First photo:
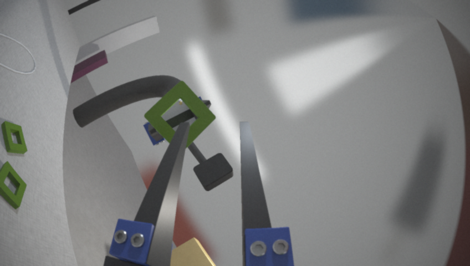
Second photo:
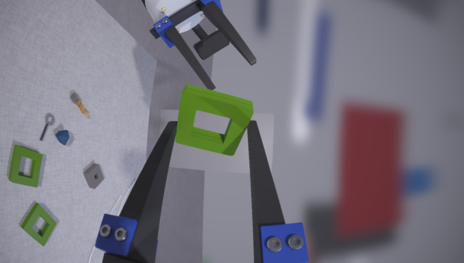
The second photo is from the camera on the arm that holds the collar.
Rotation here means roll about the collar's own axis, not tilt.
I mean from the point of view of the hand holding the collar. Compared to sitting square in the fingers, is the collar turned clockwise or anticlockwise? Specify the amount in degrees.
clockwise, 17 degrees
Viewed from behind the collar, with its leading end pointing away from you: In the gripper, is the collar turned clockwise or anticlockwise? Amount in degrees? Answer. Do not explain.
clockwise, 17 degrees
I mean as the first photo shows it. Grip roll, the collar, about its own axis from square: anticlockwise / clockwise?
anticlockwise
